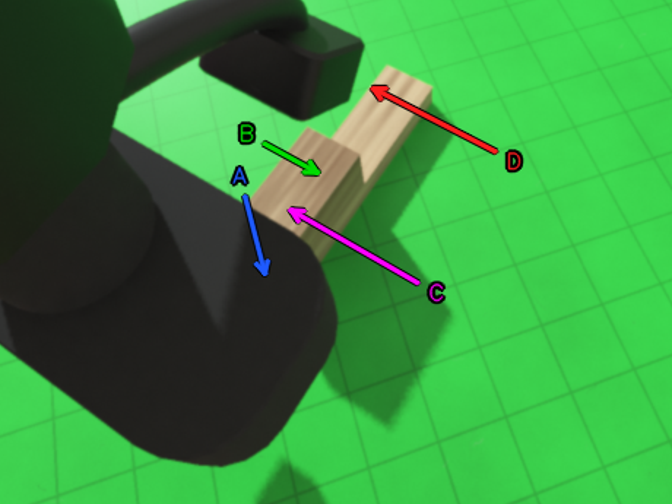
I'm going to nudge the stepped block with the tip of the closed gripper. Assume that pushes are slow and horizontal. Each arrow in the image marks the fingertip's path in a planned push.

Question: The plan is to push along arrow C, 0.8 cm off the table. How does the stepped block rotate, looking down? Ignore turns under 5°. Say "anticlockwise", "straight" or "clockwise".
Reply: clockwise

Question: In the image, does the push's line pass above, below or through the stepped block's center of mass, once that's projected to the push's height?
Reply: Below it

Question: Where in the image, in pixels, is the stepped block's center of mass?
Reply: [328, 182]

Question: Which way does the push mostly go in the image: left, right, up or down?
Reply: left
